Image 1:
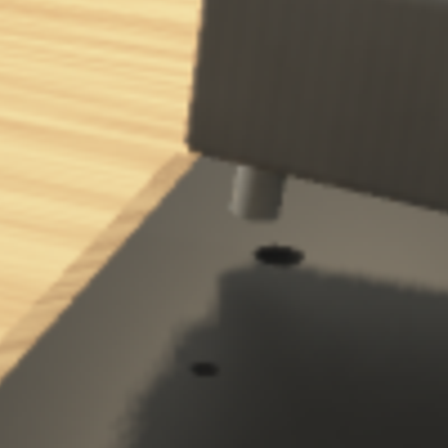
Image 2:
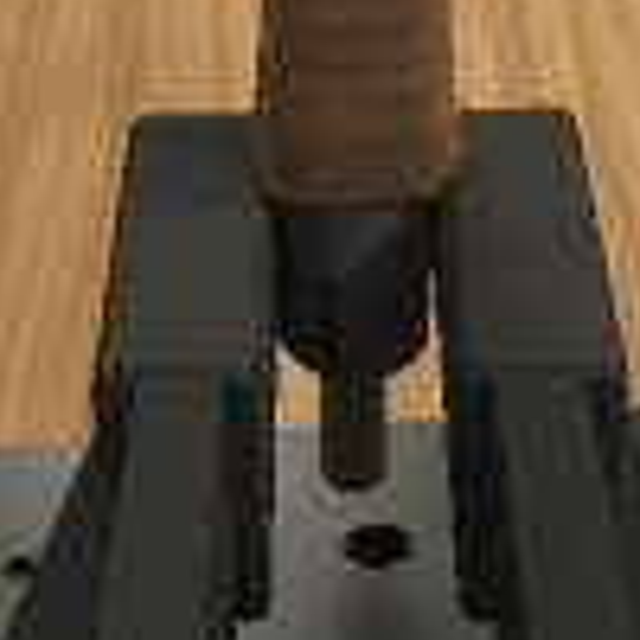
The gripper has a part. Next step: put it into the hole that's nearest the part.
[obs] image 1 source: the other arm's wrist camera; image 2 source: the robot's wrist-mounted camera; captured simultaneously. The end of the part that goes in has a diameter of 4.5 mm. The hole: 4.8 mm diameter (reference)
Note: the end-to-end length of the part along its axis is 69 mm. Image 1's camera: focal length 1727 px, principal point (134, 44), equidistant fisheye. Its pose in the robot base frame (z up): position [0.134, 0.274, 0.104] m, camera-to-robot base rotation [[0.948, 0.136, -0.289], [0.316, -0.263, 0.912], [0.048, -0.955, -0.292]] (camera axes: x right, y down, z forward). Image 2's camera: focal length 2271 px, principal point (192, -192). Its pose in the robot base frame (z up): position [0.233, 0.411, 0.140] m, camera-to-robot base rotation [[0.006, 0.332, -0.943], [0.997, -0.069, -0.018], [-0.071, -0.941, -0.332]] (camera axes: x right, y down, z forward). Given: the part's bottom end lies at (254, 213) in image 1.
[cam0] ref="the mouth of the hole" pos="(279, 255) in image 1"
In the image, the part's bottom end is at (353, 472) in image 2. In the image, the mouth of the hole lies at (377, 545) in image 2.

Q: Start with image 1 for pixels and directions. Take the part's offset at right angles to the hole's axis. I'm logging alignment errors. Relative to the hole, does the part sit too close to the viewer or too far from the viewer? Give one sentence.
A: It sits too close to the viewer.
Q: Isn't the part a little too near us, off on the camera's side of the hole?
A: Yes
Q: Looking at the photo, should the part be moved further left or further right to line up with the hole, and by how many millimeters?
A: Further right, 2.6 mm
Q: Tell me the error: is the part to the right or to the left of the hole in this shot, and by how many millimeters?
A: To the left, 2.6 millimeters
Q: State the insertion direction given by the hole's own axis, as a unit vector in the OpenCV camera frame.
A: [-0.05, 0.96, 0.29]
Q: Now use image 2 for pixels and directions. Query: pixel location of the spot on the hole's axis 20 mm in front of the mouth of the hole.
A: (364, 291)
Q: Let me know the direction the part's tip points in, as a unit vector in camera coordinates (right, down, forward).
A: [0.03, 0.91, 0.41]
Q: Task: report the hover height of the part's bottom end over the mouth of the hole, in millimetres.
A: 4.3 mm
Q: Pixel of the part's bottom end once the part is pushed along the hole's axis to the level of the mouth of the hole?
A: (356, 525)
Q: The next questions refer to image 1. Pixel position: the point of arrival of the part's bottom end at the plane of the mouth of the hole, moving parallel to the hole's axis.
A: (251, 256)
